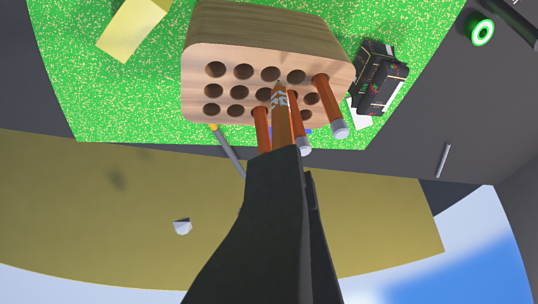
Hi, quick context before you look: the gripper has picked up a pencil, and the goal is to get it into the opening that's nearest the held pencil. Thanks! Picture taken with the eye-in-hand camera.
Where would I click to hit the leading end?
[278, 80]

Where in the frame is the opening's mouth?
[270, 74]

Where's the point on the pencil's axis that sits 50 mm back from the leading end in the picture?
[282, 130]

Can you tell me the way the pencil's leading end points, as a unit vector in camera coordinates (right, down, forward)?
[0.00, -0.62, 0.78]

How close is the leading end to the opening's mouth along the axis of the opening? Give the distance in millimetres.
9.1 mm

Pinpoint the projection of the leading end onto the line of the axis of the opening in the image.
[272, 84]

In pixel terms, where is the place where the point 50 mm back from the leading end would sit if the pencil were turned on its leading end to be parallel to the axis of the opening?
[296, 153]

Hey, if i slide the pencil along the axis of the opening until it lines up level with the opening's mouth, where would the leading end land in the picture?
[275, 70]

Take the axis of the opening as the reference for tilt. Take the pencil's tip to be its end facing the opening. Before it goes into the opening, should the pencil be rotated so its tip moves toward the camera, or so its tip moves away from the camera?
It should be rotated so its tip moves toward the camera.

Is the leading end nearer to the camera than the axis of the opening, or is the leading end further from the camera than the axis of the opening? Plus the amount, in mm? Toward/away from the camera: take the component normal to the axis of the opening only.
Nearer, 1.9 mm

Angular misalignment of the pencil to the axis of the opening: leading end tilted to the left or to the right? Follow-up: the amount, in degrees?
Right, 4°

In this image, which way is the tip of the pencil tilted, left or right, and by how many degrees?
Right, 4 degrees
